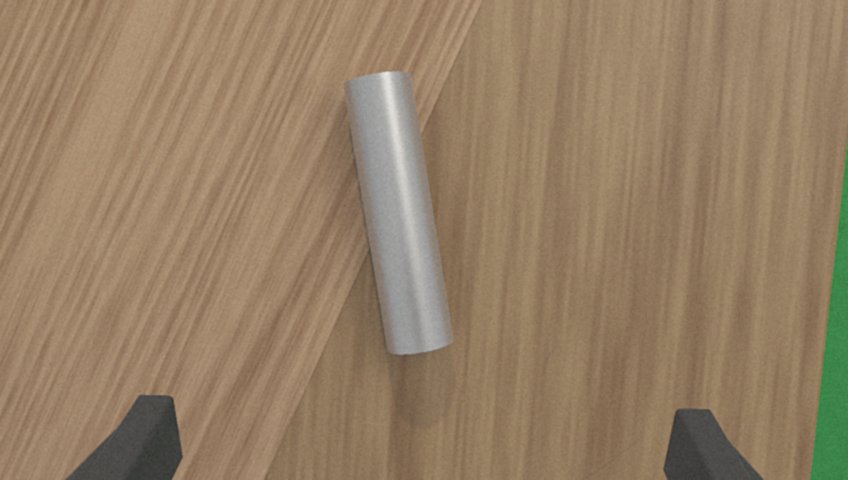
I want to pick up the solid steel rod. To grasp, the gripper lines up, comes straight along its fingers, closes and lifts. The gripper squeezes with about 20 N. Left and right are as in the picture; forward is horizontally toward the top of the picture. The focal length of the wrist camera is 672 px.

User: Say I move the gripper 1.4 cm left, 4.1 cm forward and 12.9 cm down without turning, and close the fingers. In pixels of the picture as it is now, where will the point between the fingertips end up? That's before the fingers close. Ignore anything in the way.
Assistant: (386, 191)

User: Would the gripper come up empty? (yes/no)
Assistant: yes

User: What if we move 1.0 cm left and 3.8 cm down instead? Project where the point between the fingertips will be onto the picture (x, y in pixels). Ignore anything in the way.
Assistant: (378, 373)

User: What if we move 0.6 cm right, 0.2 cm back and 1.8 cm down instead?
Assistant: (454, 410)

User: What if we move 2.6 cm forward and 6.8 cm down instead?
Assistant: (425, 246)

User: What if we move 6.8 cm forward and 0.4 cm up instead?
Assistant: (422, 14)
